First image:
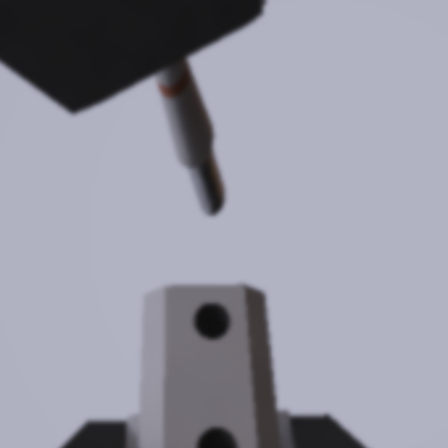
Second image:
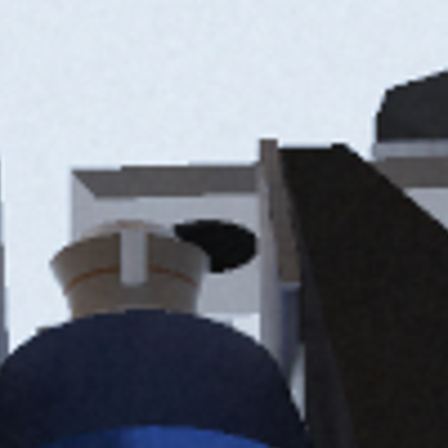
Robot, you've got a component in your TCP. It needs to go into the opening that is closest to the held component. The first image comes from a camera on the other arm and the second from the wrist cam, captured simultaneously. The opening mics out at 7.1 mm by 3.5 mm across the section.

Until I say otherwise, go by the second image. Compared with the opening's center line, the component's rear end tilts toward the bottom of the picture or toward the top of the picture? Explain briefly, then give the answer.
Tip at [127, 239]
30 mm back along its center line: [137, 368]
If it were straight, that would be at [27, 222]
The difference has a component of 145.5 px toward the bottom of the picture
At about 20.26 px/mm, that's 145.5 / 20.26 = 7.2 mm
Its rear end leans asin(7.2 / 30) = 14° that way, so its tip points toward the top of the picture
So: Down
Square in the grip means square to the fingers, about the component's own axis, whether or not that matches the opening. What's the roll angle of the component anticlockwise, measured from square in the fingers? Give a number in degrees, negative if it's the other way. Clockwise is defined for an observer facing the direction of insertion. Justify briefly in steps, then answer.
Across its tip, its midline runs from [78, 240] to [177, 239]
Square in the fingers, that would run from [78, 242] to [177, 237]
So it's rolled about 2° clockwise
So: -2
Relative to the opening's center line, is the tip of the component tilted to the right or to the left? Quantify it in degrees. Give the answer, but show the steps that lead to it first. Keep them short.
Tip at [127, 239]
30 mm back along its center line: [137, 368]
If it were straight, that would be at [27, 222]
The difference has a component of 106.6 px to the right
At about 19.7 px/mm, that's 106.6 / 19.7 = 5.4 mm
Its rear end leans asin(5.4 / 30) = 10° that way, so its tip points to the left
So: 10 deg left
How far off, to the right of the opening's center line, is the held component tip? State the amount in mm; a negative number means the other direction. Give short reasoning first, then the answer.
Tip at [127, 239], opening at [205, 246]
Gap along the axis ≈ 11.3 mm
Pushed straight in, it lands at [156, 244]
Its miss has a component of 48.9 px to the left
Scale that way ≈ 15.2 px/mm
Offset = 48.9 / 15.2 = 3.2 mm
So: -3.2
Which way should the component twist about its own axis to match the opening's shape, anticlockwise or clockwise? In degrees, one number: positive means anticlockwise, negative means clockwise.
2
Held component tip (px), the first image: [212, 197]
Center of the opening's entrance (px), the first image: [211, 320]
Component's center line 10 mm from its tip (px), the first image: [184, 109]
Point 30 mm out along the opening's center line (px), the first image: [208, 16]
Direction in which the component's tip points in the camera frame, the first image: [0.21, 0.77, 0.60]
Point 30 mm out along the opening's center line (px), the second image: [128, 232]
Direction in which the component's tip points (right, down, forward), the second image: [-0.07, -0.07, 0.99]
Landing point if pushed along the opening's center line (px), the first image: [213, 304]
